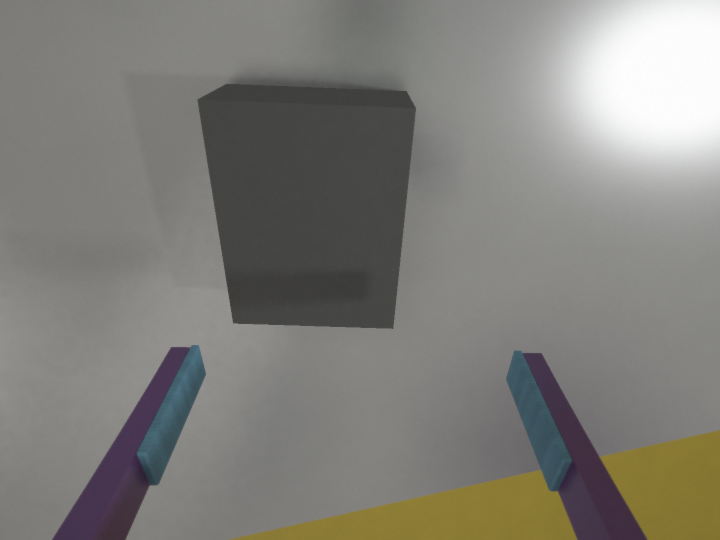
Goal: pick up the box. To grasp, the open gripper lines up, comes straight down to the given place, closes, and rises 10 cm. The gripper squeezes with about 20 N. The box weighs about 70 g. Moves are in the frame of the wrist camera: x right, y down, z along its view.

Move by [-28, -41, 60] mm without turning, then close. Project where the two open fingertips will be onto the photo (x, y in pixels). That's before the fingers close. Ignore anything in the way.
[191, 247] and [405, 251]

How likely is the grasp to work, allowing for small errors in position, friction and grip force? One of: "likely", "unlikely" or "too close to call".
likely
